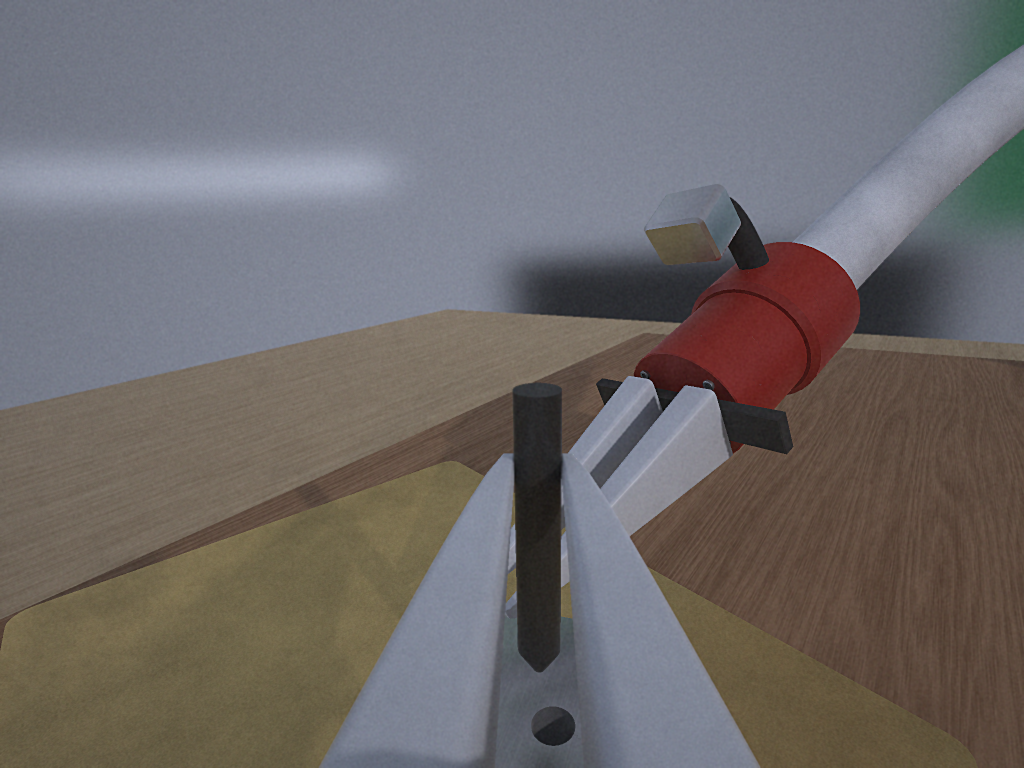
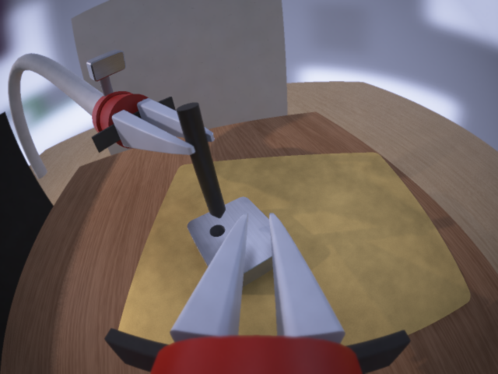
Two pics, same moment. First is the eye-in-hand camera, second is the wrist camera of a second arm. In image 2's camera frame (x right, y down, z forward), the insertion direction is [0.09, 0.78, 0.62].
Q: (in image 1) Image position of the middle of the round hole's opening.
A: [553, 725]
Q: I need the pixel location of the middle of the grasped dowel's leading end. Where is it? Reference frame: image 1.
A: [539, 667]
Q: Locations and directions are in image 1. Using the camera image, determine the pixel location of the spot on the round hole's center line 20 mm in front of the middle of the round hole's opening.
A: [550, 674]
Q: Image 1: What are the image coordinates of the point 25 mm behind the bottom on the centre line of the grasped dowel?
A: [538, 600]
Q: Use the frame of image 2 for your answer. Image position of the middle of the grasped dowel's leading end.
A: [219, 216]
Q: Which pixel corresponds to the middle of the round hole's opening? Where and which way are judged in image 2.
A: [217, 230]
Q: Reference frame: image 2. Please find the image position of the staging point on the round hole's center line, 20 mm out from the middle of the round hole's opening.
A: [212, 215]
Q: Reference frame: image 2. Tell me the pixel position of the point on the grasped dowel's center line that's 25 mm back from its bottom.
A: [212, 194]
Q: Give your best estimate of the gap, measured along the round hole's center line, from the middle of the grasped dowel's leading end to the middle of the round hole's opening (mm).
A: 18.1
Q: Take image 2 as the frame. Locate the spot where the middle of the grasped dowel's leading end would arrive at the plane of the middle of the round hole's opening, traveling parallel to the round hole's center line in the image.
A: [223, 230]
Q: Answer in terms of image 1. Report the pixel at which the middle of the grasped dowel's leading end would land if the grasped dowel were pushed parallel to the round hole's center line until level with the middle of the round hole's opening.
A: [541, 713]
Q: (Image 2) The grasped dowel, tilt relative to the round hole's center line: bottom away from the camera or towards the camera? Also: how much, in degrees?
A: 1° away
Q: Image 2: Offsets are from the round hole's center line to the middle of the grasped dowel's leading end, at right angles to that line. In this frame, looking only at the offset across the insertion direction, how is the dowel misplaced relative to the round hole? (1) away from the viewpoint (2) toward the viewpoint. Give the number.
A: 2
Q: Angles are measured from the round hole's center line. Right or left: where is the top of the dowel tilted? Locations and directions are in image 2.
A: left
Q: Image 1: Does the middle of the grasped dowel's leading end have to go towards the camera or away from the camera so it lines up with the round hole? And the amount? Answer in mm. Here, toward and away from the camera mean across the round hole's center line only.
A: 4.6 mm towards
